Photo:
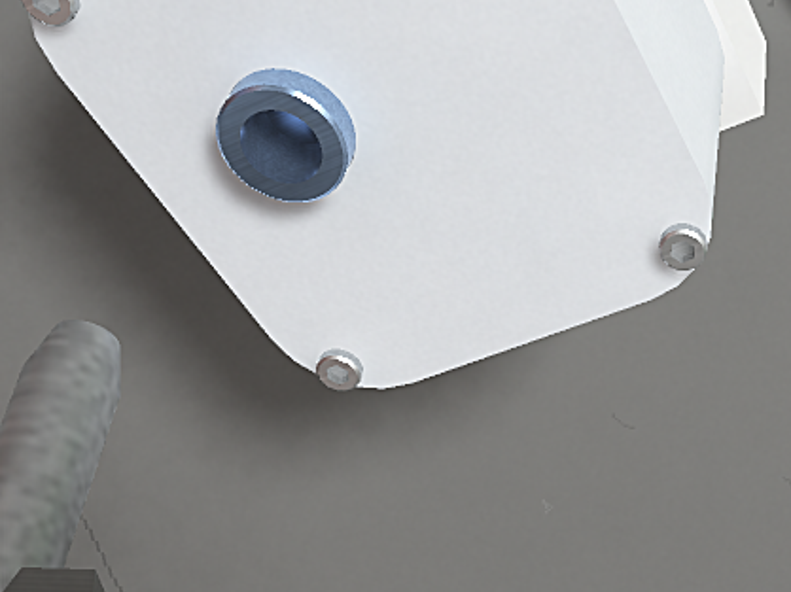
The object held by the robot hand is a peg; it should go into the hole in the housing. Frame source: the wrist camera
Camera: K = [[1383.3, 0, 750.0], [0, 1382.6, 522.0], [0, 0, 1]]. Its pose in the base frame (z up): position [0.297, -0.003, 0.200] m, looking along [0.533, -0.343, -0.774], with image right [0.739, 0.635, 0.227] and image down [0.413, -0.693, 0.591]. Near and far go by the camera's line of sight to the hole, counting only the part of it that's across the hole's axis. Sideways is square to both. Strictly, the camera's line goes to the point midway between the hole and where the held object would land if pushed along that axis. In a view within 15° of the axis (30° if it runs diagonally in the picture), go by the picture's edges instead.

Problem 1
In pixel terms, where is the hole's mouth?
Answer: (281, 147)

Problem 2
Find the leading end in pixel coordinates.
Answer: (87, 339)

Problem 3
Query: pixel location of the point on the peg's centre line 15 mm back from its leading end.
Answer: (32, 493)

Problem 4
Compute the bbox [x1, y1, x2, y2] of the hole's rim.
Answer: [239, 110, 322, 183]

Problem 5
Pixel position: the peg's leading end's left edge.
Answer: (54, 326)

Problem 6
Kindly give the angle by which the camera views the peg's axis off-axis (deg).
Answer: 58

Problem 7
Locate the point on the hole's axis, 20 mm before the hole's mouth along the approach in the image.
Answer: (225, 250)

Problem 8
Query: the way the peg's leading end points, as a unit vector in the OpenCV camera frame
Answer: [0.04, -0.87, 0.50]

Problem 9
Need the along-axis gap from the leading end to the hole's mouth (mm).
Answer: 40.0

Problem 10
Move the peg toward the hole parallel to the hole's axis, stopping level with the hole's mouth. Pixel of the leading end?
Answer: (229, 110)

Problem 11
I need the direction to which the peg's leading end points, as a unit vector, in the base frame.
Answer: [-0.06, 0.45, -0.89]

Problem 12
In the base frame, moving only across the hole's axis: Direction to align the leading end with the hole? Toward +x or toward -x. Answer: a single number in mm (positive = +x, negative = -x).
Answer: 6.0

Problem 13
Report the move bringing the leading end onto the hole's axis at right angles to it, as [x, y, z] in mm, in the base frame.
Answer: [6.0, -0.3, 0.7]

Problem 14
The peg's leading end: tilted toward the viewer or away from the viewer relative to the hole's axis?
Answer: Toward

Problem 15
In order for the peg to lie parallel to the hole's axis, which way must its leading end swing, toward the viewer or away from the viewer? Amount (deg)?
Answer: 14 deg away

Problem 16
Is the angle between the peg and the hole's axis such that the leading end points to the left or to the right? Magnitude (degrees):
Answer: 9 deg left

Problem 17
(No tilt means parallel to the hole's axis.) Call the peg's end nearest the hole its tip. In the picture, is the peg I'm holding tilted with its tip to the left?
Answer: Yes

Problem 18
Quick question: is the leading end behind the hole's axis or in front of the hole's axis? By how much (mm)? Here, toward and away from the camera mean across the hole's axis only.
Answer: 0.5 mm in front

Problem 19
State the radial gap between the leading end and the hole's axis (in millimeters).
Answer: 6.1
